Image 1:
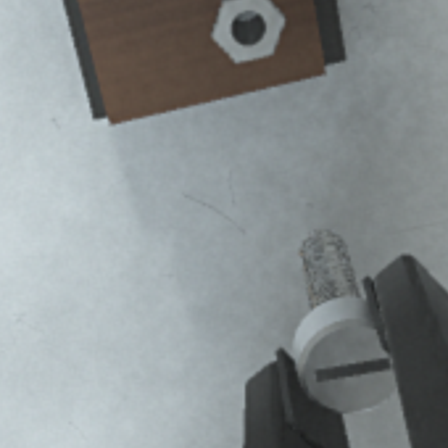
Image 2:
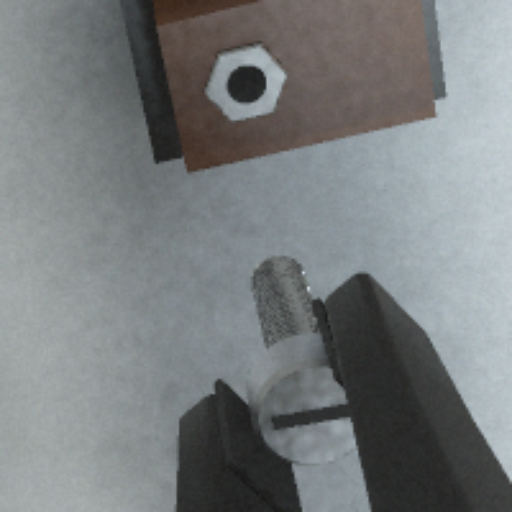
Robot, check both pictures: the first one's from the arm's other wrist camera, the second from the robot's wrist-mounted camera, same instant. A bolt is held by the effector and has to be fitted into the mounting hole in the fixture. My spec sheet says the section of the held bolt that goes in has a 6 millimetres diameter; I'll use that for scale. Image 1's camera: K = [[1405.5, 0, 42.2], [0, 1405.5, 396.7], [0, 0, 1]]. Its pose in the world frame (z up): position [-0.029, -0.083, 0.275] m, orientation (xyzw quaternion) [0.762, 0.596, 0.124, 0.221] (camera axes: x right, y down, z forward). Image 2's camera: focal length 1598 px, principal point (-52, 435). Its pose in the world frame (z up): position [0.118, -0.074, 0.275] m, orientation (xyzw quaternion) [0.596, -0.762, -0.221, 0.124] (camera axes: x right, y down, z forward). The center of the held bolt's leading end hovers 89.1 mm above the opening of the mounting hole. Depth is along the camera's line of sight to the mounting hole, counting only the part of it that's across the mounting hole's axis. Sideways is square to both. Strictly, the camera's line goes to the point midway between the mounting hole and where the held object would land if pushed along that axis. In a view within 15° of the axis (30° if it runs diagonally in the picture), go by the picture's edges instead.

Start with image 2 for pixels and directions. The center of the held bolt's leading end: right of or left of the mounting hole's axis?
Left
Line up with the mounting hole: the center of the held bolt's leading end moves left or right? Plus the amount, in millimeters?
Right, 2.9 mm
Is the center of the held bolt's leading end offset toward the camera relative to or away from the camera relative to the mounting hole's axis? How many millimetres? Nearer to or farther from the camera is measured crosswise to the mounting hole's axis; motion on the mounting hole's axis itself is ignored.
Toward, 6.1 mm
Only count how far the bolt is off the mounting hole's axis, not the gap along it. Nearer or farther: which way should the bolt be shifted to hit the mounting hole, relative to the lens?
Farther
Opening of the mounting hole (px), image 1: (248, 28)
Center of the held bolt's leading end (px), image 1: (322, 250)
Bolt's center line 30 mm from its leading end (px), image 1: (350, 361)
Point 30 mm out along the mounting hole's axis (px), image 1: (258, 76)
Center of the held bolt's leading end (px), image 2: (278, 278)
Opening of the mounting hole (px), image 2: (246, 84)
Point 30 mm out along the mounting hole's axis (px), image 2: (265, 145)
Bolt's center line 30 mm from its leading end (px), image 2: (311, 406)
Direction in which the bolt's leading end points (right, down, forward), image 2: [0.07, -0.48, 0.87]
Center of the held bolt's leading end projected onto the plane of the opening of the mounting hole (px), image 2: (218, 54)
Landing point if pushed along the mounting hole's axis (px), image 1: (273, 55)
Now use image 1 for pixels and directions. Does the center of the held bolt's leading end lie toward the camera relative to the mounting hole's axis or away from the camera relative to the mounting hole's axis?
Away
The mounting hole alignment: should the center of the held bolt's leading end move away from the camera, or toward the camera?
Toward
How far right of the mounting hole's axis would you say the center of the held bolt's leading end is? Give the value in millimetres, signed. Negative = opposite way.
3.2
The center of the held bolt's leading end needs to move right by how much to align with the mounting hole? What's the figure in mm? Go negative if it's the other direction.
-3.2
